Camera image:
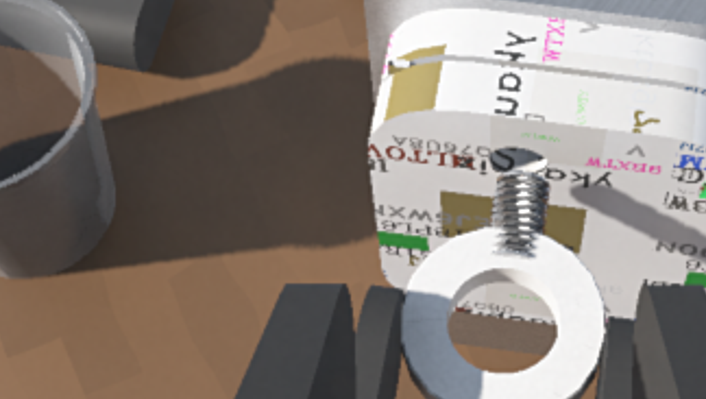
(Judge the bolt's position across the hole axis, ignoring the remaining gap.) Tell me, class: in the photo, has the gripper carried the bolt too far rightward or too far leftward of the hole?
It has carried it too far rightward.

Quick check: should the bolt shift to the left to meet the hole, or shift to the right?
It should shift to the left.
